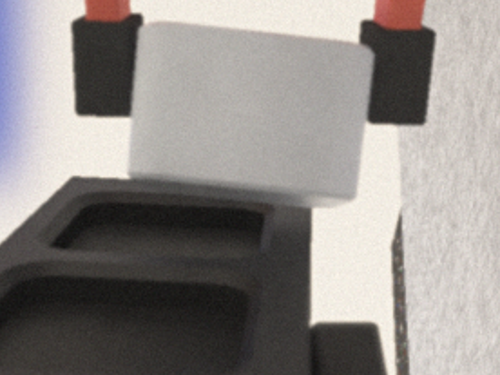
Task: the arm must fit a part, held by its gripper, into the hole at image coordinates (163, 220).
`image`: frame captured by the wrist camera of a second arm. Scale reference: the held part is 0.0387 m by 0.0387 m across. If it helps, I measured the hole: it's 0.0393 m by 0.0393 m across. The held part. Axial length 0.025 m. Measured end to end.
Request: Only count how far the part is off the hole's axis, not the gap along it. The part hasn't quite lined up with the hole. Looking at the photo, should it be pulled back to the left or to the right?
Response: It should be pulled back to the left.

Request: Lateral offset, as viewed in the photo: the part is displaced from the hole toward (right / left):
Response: Right

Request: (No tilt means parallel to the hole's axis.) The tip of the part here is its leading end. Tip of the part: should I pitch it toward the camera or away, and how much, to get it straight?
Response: Away, 17°

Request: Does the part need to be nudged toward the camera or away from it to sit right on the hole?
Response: Away from it

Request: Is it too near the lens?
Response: Yes

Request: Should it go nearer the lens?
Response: No

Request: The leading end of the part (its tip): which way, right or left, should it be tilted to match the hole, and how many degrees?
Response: Right, 5°
